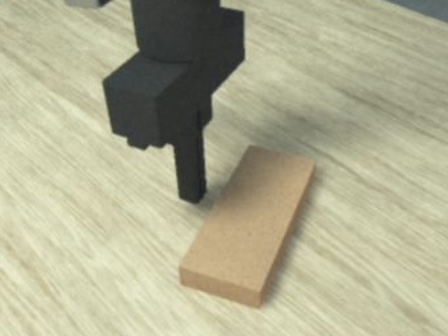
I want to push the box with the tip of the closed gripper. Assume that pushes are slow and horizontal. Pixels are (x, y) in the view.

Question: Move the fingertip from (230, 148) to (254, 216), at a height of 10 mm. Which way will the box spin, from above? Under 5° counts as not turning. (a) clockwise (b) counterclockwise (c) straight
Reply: a
